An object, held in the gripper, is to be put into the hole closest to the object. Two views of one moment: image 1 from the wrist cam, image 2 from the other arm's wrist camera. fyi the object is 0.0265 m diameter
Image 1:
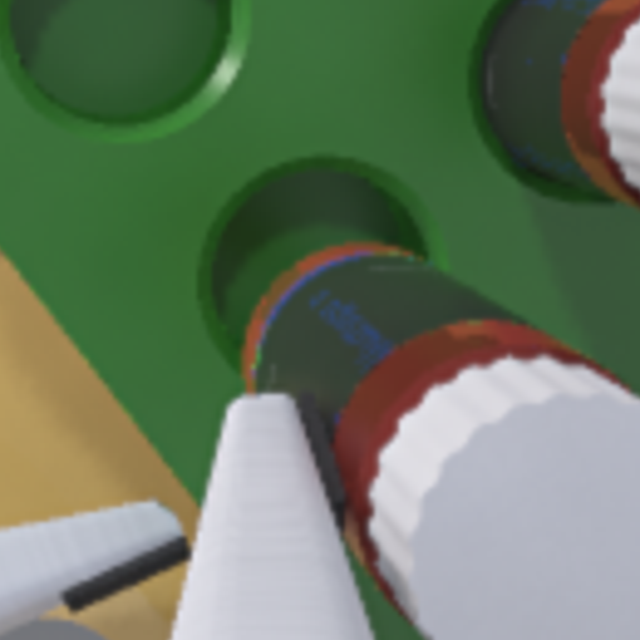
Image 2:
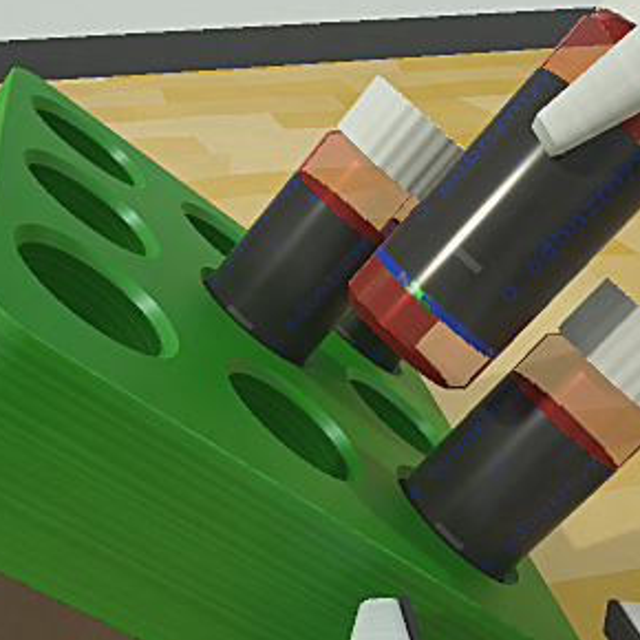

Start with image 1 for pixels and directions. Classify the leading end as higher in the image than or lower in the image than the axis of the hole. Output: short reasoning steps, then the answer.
Leading end at (356, 356), hole at (323, 281)
Gap along the axis ≈ 22.1 mm
Pushed straight in, it lands at (321, 318)
Its miss has a component of 36.7 px down in the image
Scale that way ≈ 7.87 px/mm
Offset = 36.7 / 7.87 = 4.7 mm
Answer: lower
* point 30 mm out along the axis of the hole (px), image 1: (374, 329)
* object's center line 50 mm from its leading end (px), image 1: (496, 484)
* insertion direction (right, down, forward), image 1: [0.00, -0.10, 0.99]
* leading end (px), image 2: (399, 343)
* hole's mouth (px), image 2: (296, 418)
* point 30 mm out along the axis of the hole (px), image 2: (411, 289)
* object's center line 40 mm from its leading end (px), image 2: (575, 153)
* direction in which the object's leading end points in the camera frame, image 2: [-0.64, 0.71, 0.31]
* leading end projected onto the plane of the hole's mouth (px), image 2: (314, 436)
